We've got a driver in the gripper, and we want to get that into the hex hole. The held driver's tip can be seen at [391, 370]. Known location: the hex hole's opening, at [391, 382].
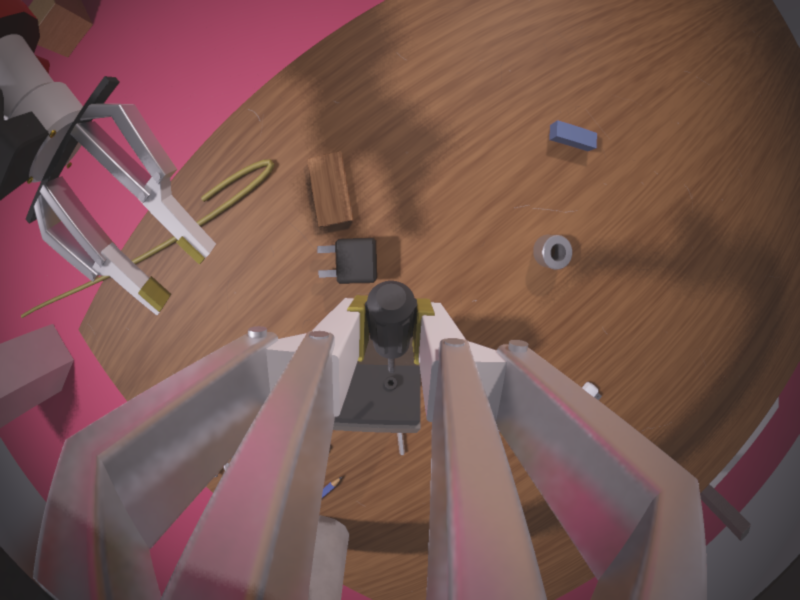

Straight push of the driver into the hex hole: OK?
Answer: Yes. It's lined up and straight, so push it straight in.
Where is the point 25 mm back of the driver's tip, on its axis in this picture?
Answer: [391, 356]
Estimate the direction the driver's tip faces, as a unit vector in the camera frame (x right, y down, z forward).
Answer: [-0.02, 0.47, 0.88]
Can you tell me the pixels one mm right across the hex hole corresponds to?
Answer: 1.6
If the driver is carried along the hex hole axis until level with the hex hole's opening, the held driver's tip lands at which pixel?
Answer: [391, 382]
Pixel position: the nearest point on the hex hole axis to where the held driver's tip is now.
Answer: [391, 371]
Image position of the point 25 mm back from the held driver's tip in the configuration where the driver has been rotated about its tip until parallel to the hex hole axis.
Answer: [392, 356]
